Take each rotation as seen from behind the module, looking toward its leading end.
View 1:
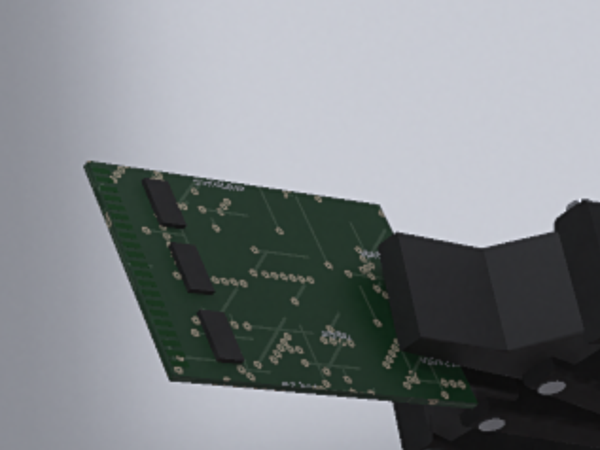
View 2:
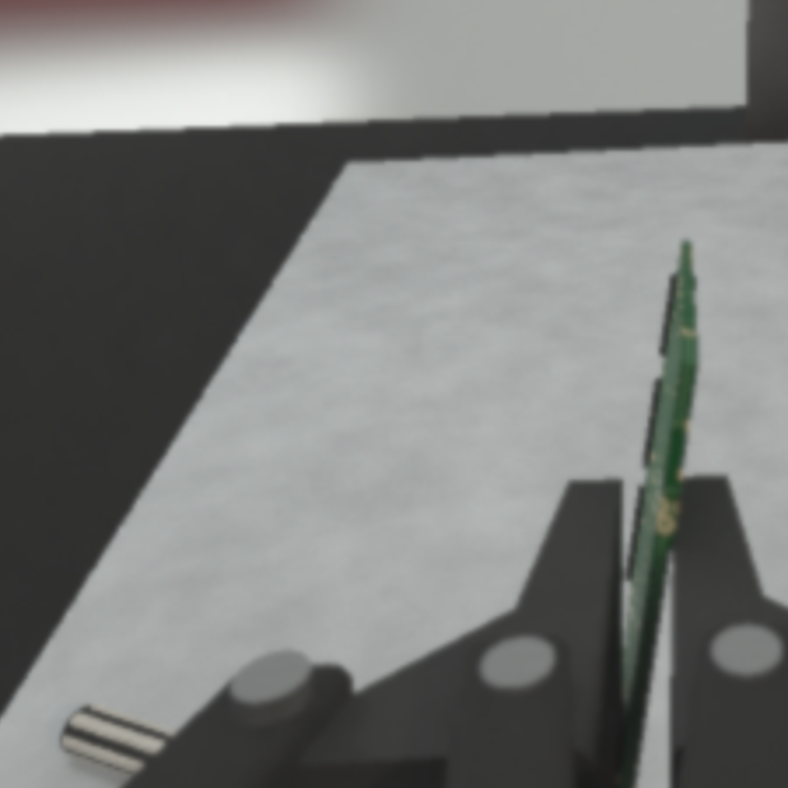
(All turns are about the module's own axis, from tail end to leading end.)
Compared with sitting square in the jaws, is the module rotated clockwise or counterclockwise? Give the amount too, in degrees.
Clockwise, 9°
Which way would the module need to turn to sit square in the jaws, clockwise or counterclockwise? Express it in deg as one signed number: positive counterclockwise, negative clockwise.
+9
